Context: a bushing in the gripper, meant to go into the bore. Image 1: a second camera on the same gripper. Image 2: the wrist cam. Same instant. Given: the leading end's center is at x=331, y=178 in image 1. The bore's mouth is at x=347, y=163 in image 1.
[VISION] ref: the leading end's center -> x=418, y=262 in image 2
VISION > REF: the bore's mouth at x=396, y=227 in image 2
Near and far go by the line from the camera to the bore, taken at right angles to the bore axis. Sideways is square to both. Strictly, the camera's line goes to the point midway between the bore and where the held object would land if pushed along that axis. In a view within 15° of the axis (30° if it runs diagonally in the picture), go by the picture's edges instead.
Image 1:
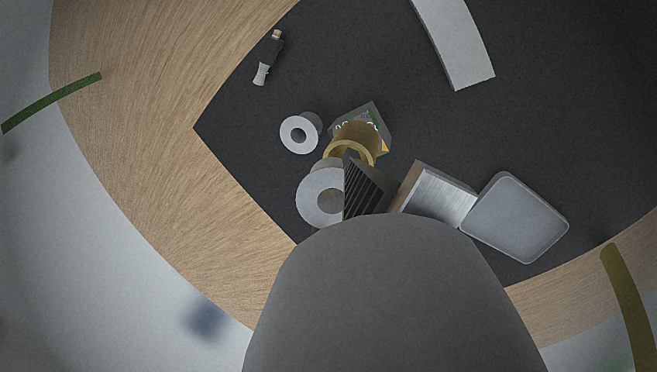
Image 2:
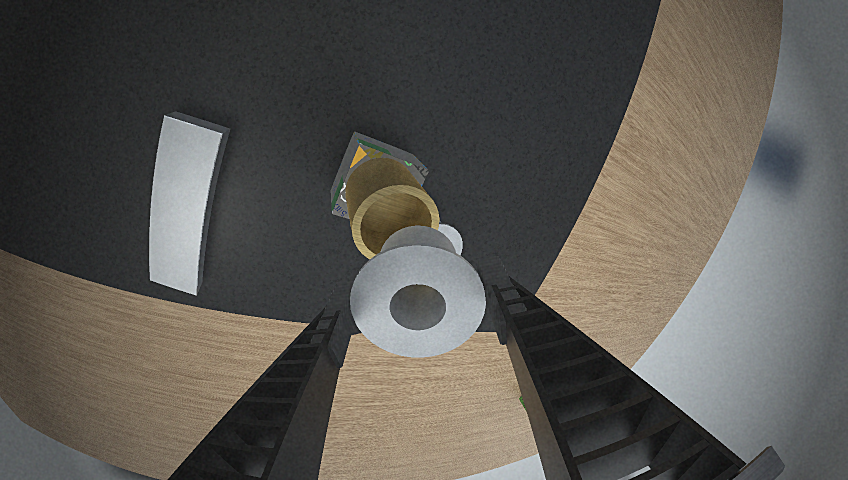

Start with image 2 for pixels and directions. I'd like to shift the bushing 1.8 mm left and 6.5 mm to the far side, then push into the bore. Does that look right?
Not yet. That move goes the wrong way. Tilt the bushing's tail end 12° right and 15° to the far side, pivoting on its leading end. Shift the bushing 1.8 mm left and 6.5 mm to the near side. Then slide it straight in.
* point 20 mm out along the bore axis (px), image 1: x=341, y=177
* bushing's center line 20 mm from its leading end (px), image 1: x=331, y=191
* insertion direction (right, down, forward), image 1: [0.28, -0.55, 0.79]
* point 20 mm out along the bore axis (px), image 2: x=407, y=249
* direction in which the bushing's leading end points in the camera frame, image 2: [-0.02, -0.37, 0.93]
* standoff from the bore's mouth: 22.5 mm
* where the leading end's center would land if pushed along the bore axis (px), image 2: x=405, y=236
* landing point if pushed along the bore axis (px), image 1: x=339, y=163

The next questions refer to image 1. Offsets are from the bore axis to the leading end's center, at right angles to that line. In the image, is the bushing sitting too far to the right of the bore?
No

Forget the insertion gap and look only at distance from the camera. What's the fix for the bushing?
Move it toward the camera.

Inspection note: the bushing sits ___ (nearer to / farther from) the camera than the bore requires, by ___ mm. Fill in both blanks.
Farther from, 2.9 mm

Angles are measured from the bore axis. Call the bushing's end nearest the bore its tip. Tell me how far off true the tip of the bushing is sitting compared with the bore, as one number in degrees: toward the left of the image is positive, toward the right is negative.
12°
